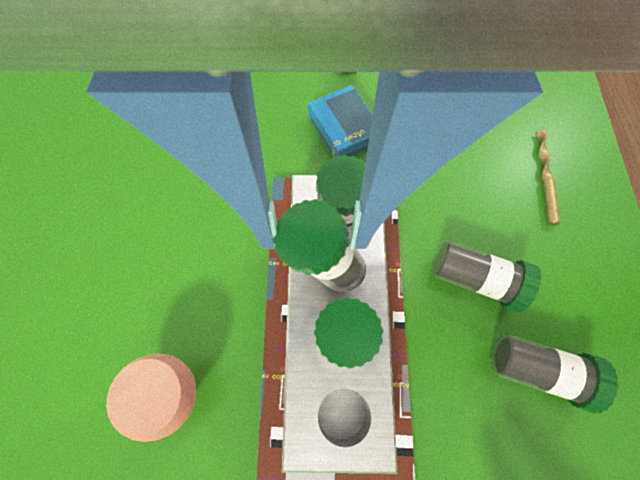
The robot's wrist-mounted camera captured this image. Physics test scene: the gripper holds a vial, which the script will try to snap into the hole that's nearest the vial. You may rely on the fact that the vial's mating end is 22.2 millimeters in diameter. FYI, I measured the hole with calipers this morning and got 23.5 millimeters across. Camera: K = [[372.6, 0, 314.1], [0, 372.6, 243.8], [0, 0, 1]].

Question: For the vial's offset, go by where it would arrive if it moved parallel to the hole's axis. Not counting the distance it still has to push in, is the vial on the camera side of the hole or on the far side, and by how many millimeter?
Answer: On the camera side, 1.9 mm.
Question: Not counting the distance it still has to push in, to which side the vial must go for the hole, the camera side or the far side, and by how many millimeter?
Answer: To the far side, 1.9 mm.
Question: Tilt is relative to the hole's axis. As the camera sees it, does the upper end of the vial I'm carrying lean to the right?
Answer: No
